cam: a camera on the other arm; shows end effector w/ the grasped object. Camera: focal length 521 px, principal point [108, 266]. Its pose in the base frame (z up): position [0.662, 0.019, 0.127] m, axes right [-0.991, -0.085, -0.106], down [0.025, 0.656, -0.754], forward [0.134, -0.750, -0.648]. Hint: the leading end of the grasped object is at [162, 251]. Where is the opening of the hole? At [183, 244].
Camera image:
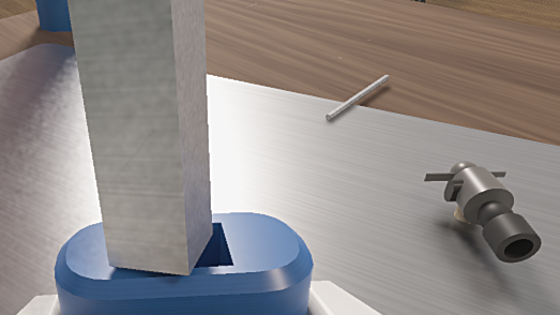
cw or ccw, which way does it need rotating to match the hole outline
ccw
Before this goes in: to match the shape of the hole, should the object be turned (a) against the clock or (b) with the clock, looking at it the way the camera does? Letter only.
a
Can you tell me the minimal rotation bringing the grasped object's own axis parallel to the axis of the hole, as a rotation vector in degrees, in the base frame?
[-1, -3, 0]
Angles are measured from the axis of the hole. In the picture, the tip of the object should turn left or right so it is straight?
left
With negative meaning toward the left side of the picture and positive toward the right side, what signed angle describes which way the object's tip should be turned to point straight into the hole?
-3°
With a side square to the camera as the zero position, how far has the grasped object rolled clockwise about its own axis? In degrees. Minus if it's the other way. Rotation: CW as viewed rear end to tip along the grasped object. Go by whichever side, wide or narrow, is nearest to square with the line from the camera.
22
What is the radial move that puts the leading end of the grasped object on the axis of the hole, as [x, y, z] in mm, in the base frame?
[-3.0, -2.8, -0.4]
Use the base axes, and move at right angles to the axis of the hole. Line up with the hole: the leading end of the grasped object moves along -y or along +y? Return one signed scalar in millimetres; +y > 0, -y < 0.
-2.8
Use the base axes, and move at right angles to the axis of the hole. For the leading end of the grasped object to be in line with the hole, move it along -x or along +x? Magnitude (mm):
3.0 mm -x
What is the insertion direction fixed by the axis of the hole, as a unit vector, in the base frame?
[0.00, 0.14, -0.99]
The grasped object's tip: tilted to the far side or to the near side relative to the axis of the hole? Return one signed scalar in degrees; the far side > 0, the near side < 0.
-1
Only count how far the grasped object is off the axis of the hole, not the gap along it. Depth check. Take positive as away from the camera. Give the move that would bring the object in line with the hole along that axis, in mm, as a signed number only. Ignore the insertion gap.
+2.7
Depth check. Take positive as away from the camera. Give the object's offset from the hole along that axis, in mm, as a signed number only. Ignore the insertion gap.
-2.7
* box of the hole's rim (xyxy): [140, 222, 234, 270]
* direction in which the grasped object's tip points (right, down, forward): [0.13, 0.85, 0.51]
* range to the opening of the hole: 7.6 cm
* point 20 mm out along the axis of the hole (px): [180, 104]
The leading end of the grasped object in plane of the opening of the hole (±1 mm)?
yes
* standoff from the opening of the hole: 0.7 mm
